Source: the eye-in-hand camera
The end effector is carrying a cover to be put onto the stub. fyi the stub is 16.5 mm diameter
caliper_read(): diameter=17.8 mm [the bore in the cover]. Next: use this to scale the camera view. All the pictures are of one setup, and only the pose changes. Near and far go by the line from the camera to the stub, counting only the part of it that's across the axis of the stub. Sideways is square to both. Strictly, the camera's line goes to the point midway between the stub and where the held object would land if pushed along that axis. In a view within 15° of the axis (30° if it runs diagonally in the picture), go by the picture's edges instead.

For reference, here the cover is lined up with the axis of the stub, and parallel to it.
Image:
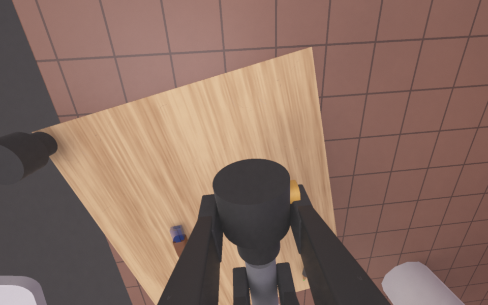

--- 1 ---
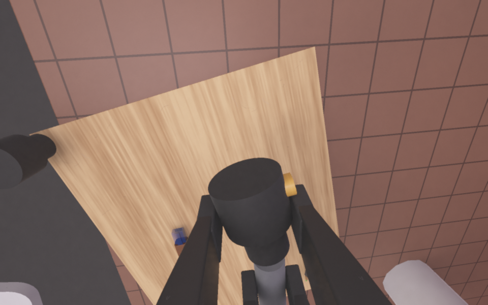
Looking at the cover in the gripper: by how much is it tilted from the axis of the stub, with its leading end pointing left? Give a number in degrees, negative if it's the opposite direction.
-10
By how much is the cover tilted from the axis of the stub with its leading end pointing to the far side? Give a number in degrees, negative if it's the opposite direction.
-5
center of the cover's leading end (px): (267, 246)

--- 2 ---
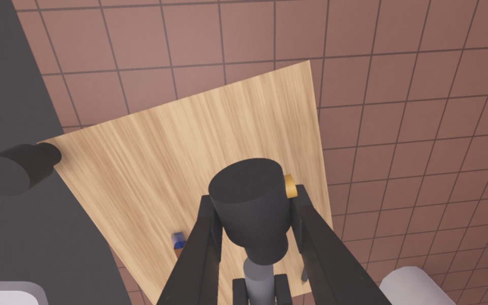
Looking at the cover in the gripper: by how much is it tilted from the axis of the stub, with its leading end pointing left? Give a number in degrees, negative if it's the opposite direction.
-9
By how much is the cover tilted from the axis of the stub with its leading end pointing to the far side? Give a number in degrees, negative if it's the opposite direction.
-3
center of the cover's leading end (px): (266, 245)

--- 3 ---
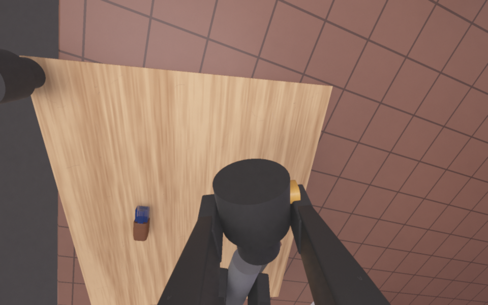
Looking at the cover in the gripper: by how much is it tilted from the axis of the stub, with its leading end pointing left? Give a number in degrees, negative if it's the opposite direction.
-20
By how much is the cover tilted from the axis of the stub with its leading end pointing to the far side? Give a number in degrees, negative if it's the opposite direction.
9
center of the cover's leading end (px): (258, 245)

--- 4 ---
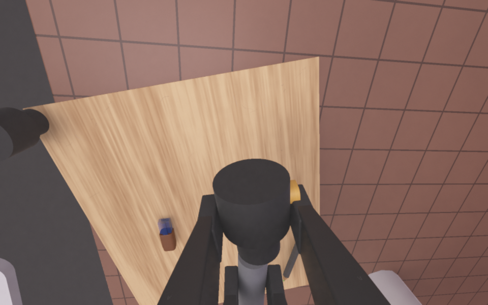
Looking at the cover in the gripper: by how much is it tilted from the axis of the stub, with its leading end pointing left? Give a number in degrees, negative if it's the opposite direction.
-7
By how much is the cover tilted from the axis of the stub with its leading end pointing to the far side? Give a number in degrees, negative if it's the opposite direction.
0
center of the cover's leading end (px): (258, 245)

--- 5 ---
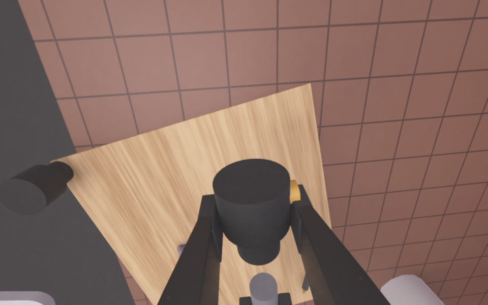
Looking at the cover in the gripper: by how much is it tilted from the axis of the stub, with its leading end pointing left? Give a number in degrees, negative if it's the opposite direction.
0
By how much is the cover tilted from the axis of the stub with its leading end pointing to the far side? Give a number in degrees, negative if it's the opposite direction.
0
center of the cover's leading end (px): (258, 245)

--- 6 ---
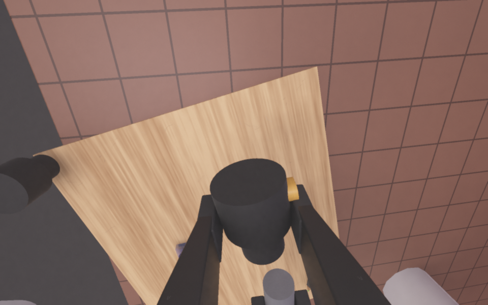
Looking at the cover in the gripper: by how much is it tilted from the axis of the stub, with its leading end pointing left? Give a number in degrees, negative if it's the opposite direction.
-5
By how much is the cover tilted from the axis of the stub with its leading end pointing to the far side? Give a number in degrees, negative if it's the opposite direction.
0
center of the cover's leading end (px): (263, 245)
